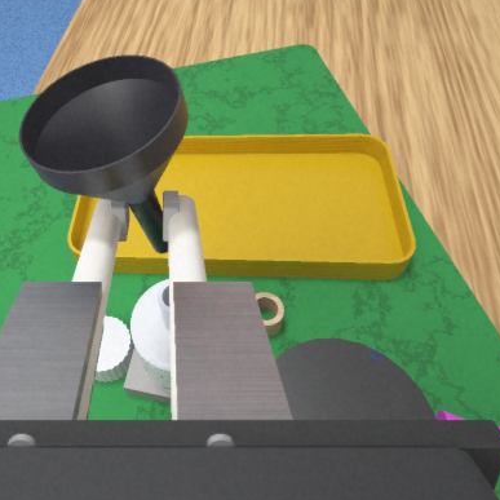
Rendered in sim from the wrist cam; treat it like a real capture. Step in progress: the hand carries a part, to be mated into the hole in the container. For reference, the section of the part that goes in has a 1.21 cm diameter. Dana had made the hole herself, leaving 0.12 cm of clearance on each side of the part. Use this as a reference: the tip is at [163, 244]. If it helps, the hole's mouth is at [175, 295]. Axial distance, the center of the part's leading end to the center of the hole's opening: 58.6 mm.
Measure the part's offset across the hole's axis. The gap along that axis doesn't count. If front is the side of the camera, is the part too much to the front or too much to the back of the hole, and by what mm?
Too much to the front, 5 mm.
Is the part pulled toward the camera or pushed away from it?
pulled
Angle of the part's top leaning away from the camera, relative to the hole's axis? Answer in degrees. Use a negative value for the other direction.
2
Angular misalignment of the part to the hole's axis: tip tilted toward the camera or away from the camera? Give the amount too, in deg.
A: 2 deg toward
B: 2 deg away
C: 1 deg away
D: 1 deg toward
A
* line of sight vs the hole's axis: 28 deg
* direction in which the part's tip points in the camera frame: [0.26, 0.62, 0.74]
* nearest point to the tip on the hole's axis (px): [163, 235]
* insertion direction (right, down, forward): [0.11, 0.64, 0.77]
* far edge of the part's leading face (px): [162, 235]
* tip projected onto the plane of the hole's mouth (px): [175, 303]
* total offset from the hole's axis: 5 mm
